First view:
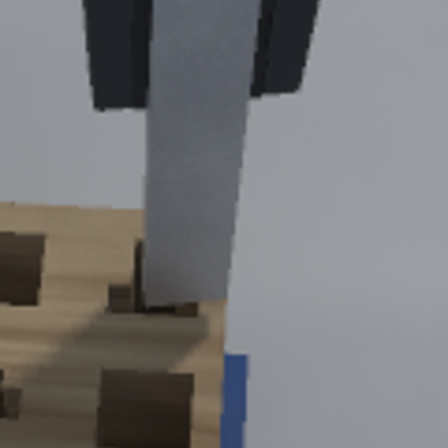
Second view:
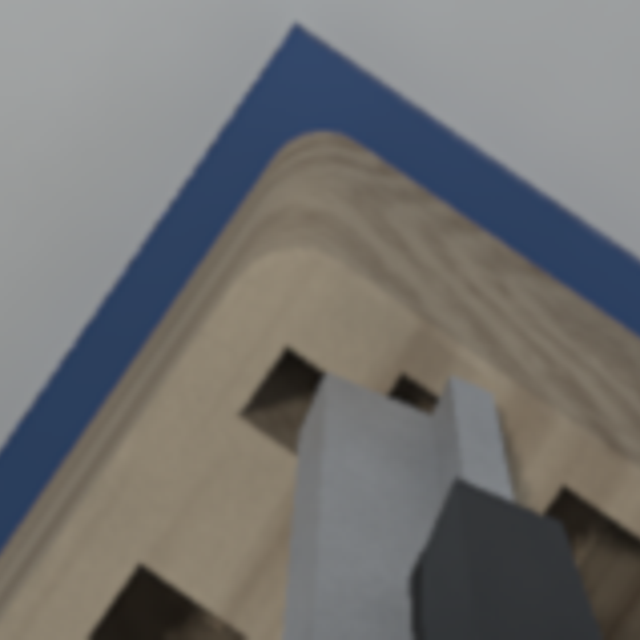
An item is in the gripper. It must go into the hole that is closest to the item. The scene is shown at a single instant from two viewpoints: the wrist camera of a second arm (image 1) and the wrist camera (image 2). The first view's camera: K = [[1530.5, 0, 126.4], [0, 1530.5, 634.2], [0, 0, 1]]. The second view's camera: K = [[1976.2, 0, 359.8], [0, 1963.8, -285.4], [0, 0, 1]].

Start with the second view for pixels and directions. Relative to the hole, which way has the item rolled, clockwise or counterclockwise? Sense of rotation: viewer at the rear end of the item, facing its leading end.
counterclockwise
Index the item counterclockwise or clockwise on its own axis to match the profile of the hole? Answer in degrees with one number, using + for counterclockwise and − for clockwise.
-11
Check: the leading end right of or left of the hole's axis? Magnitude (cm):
0.5 cm right
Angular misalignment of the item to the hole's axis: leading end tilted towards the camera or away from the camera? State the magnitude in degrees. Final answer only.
1 degree towards
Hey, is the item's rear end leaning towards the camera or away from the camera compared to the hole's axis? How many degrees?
1 degree away
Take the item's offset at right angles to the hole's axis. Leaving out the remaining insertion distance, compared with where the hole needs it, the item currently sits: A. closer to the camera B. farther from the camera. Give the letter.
A
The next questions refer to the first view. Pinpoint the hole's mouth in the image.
(154,276)
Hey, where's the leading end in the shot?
(180,270)
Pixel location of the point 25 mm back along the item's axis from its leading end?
(185,182)
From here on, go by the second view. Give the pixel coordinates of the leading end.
(386,431)
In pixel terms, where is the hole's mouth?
(334,431)
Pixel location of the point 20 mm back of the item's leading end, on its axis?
(389,518)
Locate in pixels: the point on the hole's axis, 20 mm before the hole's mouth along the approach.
(325,511)
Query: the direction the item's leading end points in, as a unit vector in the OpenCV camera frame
[0.00, 0.00, 1.00]
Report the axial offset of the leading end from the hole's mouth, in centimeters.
0.6
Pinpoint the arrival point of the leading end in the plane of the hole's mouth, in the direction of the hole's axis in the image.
(387,409)
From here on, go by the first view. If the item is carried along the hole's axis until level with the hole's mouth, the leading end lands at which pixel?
(179,291)
